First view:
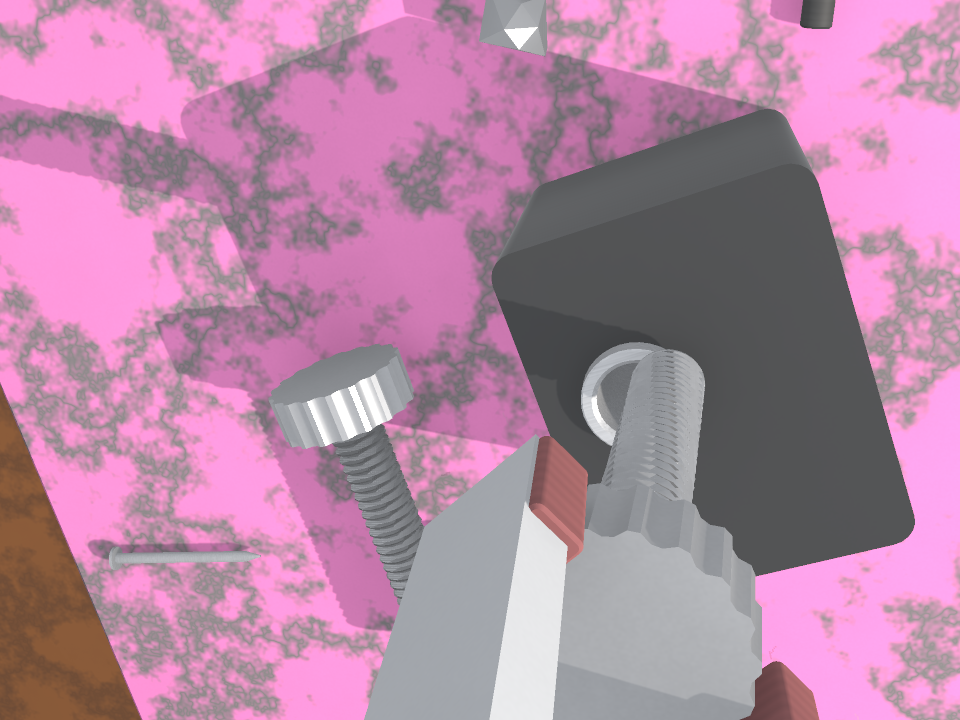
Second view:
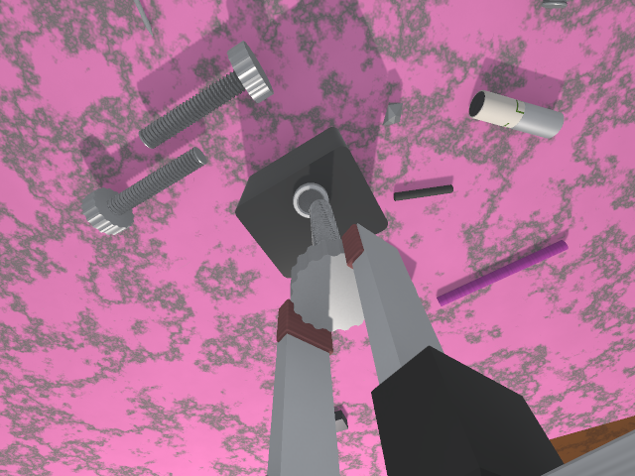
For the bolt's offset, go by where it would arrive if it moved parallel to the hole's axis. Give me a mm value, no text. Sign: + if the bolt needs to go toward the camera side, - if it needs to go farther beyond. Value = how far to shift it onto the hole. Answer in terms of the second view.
6

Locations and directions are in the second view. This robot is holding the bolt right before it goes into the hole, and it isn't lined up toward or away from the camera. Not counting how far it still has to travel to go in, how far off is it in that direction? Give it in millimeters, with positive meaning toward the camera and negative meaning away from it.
-6 mm

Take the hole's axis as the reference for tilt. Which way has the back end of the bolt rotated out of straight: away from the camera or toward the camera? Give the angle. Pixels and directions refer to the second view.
Toward the camera, 4°

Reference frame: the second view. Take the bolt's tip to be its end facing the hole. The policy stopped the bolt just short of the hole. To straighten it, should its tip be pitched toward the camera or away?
Its tip should be pitched toward the camera.

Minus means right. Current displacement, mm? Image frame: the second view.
-6 mm

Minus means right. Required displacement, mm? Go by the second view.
6 mm

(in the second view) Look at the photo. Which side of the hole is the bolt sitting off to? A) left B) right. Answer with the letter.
B
